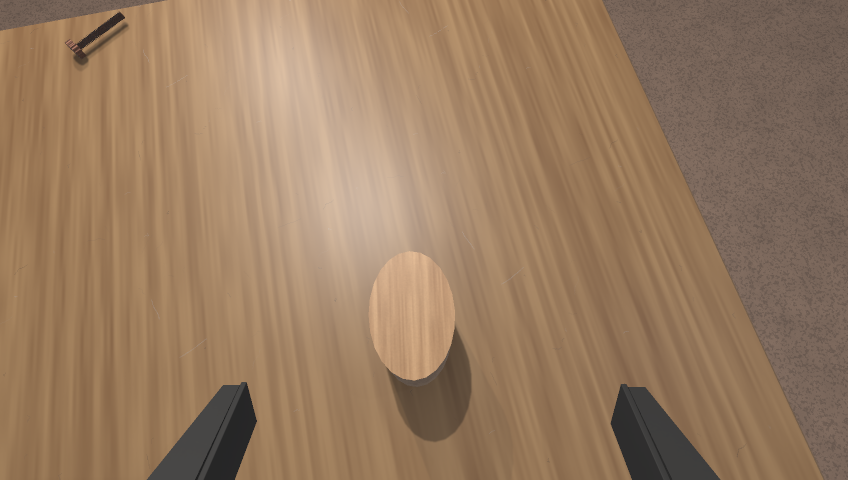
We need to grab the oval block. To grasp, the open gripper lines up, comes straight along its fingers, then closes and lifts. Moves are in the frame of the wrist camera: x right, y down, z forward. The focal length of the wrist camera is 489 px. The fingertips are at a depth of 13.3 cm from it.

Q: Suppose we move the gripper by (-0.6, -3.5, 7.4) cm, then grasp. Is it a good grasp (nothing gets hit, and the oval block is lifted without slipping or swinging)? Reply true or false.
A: false

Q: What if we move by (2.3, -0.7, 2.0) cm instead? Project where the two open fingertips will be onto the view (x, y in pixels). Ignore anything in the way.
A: (346, 359) and (662, 360)

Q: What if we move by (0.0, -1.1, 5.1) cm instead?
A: (299, 328) and (561, 329)
